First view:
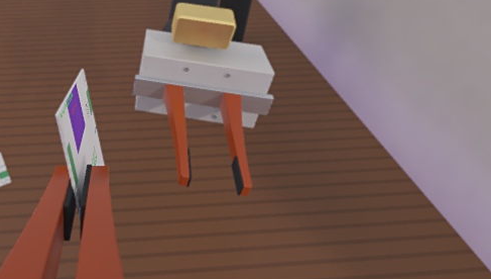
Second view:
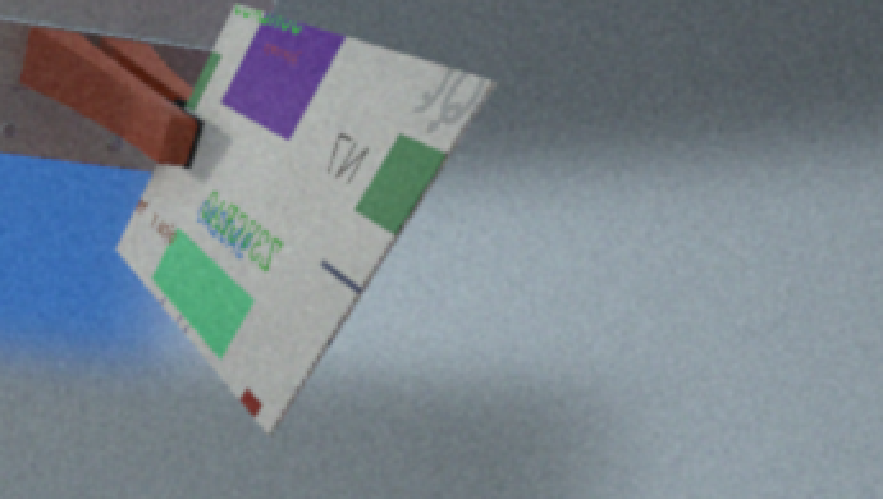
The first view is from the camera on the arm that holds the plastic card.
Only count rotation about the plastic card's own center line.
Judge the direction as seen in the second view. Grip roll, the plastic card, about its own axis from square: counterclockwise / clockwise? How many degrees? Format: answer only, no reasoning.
11 degrees clockwise
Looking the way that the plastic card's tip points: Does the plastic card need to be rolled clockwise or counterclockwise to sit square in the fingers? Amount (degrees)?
11 degrees clockwise
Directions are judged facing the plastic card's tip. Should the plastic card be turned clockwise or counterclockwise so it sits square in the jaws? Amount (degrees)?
11 degrees counterclockwise
